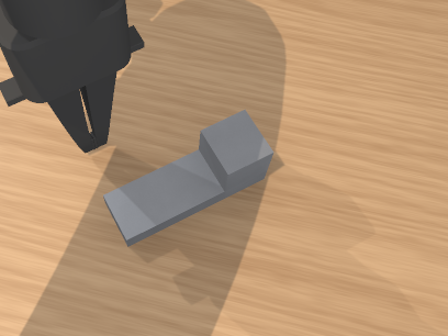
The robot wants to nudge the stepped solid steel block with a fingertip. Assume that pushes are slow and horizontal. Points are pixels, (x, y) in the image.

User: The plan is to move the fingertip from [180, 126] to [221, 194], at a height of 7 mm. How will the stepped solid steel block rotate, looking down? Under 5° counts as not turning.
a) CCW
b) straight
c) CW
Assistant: c
